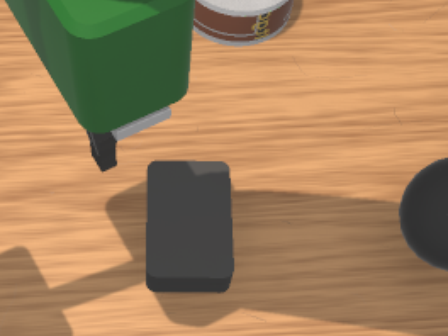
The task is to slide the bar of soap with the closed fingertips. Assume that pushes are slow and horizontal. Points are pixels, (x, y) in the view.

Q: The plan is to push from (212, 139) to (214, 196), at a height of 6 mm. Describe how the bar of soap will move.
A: It slides, and turns clockwise by about 10° (seen from above).
